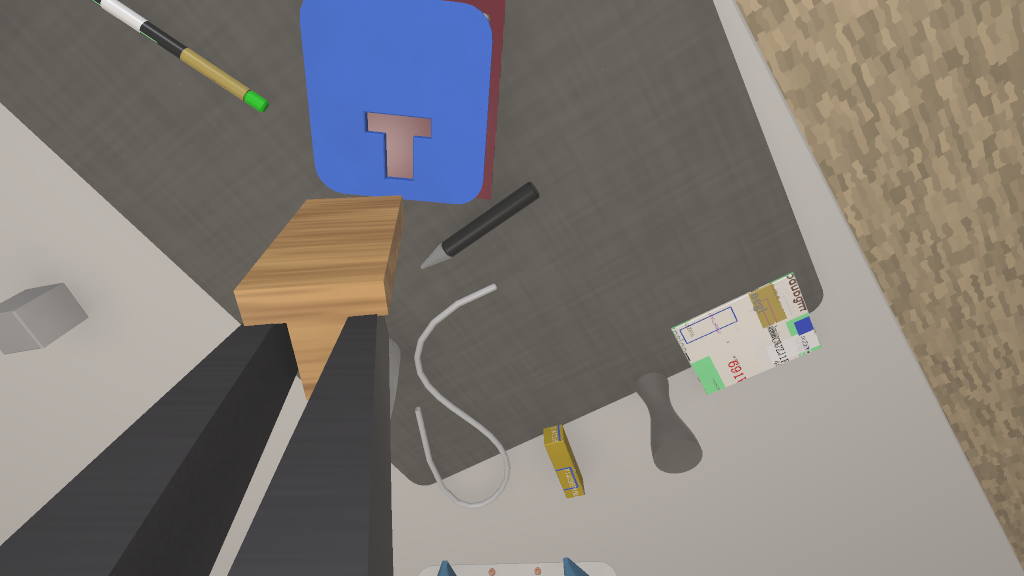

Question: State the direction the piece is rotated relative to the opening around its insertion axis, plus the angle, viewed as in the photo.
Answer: counterclockwise, 6°
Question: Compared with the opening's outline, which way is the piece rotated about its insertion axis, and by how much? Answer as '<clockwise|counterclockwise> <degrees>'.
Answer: counterclockwise 6
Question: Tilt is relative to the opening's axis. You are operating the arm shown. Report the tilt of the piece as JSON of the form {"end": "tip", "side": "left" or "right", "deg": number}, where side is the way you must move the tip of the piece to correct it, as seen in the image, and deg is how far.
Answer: {"end": "tip", "side": "right", "deg": 9}
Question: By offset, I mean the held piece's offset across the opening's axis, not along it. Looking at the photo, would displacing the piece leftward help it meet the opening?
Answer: Yes
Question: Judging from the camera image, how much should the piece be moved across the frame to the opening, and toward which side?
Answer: 4 mm toward the left
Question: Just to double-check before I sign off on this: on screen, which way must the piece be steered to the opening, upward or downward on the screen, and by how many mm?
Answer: Upward, 13 mm
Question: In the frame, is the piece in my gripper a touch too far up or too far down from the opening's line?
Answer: down
